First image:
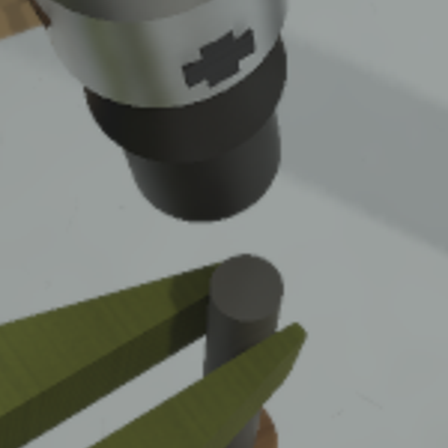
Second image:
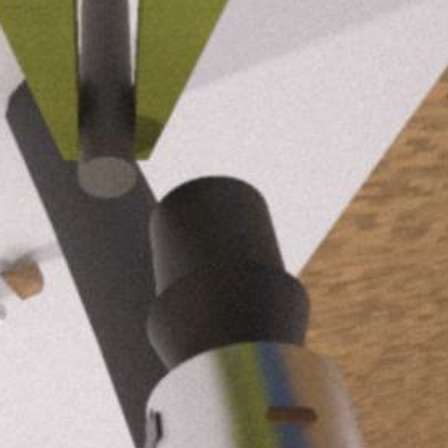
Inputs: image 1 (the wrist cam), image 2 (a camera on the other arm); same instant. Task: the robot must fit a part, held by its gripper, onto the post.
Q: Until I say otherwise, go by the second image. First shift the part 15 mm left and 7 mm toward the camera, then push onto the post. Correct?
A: Not yet. Tilt the part's rear end 3° left and 9° away from the camera, pivoting on its leading end. Then make that move, and guide it straight on.
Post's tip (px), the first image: (246, 287)
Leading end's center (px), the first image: (205, 154)
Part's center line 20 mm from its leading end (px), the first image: (185, 75)
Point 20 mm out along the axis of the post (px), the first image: (257, 210)
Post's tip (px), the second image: (107, 177)
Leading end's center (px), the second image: (209, 222)
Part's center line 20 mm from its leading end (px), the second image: (227, 315)
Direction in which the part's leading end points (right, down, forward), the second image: [-0.04, -0.72, 0.69]
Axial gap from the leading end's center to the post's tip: 4 mm
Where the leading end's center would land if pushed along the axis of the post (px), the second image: (206, 201)
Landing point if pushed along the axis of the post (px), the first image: (204, 171)
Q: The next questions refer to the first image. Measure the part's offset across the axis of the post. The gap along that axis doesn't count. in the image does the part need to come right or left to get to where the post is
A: right
